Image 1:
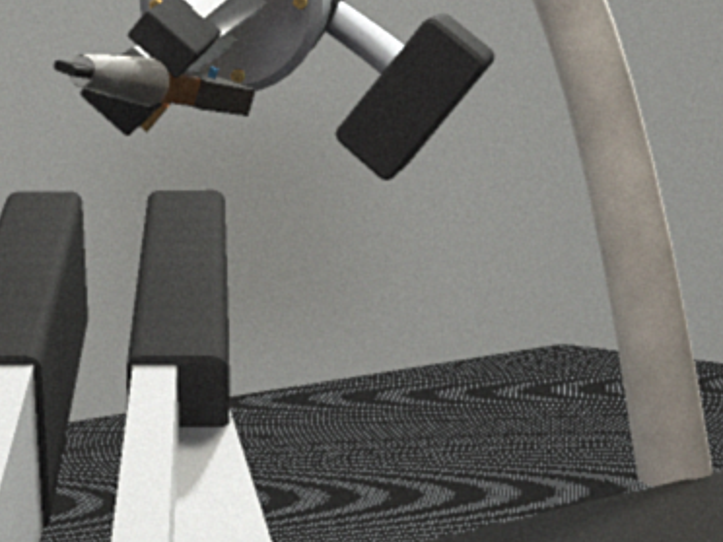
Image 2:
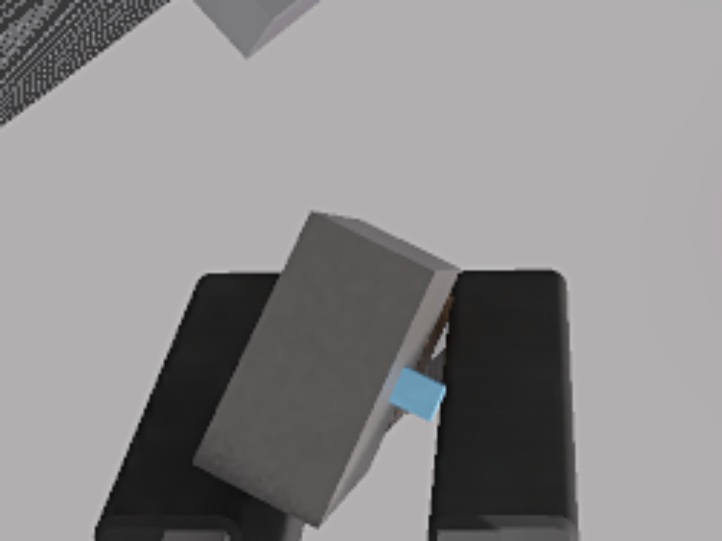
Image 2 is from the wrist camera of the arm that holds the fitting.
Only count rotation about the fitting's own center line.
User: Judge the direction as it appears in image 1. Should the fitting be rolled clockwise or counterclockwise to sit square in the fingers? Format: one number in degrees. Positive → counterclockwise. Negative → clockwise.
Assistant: -26

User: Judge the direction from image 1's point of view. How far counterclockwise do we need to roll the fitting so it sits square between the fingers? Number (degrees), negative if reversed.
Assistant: -26

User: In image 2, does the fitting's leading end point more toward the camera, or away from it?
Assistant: Away

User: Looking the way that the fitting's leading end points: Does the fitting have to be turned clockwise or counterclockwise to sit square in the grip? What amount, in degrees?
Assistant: 26° counterclockwise
